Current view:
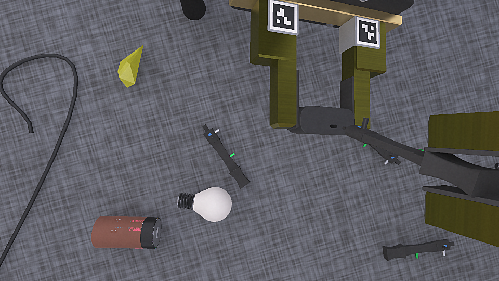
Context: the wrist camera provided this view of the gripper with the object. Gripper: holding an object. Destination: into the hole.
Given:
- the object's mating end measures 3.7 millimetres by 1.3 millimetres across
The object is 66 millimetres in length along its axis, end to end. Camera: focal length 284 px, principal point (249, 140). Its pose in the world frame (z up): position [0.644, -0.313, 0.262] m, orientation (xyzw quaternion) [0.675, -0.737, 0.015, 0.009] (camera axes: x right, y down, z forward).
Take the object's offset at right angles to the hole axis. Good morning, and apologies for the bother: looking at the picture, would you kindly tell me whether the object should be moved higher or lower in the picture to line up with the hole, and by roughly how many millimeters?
Higher, by 1.0 mm

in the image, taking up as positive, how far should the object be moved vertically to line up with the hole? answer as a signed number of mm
+1.0 mm

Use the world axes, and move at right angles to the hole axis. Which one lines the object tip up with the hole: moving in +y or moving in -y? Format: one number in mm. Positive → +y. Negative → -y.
-0.9

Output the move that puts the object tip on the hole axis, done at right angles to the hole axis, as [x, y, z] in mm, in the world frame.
[1.0, -0.9, -0.2]

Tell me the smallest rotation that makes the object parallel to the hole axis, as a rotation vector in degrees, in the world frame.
[1, 14, 4]

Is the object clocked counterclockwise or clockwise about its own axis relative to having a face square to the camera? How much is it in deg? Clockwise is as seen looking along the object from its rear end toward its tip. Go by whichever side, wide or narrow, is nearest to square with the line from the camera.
Unclear from this view: somewhere between 18° clockwise and 21° counterclockwise. I'd look again from closer, or from another side.

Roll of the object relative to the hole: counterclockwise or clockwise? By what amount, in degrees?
Hard to tell from this view: somewhere between 32° clockwise and 7° counterclockwise. I'd look again from closer, or from another side.

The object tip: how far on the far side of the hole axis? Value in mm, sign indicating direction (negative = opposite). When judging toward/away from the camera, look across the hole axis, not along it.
-0.9

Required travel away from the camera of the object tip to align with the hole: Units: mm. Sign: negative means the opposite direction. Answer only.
+0.9

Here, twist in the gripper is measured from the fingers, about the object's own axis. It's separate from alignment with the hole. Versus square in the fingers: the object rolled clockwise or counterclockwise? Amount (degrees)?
Hard to tell from this view: somewhere between 15° clockwise and 23° counterclockwise. I'd look again from closer, or from another side.

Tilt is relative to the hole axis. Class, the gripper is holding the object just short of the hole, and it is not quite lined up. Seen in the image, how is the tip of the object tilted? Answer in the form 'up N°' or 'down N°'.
up 14°

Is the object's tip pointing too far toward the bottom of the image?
No

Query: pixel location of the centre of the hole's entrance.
(333, 126)

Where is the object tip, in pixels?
(345, 128)

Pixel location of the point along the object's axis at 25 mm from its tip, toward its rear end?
(382, 142)

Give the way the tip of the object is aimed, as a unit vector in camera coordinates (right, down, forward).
[-0.30, -0.28, 0.91]

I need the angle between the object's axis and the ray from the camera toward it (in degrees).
39

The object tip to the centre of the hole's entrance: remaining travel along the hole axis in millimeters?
11.1 mm

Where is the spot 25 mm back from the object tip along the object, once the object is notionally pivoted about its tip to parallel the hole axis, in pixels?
(384, 127)

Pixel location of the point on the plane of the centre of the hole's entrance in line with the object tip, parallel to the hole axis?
(332, 128)
